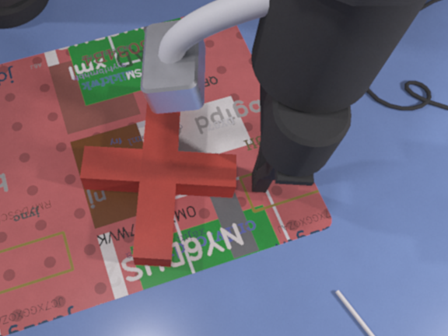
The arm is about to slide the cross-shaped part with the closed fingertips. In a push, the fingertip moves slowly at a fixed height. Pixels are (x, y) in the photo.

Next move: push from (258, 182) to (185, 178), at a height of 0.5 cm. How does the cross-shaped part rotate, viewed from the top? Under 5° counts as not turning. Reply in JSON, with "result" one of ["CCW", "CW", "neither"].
{"result": "neither"}
